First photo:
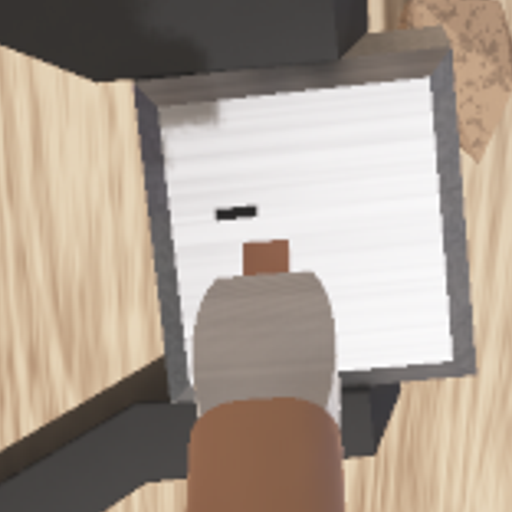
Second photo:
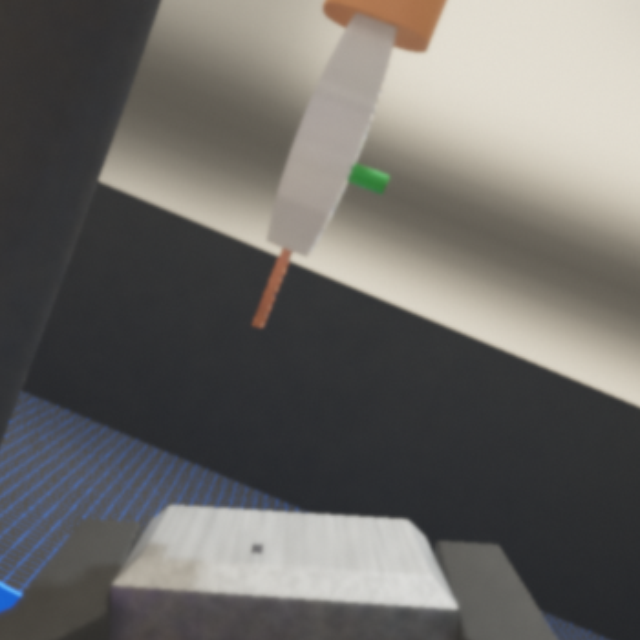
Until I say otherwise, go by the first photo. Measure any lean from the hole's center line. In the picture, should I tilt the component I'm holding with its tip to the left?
No
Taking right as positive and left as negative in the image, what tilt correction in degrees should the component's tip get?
2°
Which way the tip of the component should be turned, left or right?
It should be turned to the right.
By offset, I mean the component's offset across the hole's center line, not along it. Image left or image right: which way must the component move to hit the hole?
Image left
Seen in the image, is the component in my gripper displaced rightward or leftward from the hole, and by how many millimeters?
Rightward, 3.4 mm
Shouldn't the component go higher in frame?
No
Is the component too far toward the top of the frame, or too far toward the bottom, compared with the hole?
Too far toward the top
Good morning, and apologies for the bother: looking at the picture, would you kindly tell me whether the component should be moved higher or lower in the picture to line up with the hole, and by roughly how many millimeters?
Lower, by 1.7 mm
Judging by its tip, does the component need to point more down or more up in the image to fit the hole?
down
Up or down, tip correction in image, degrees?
Down 19°
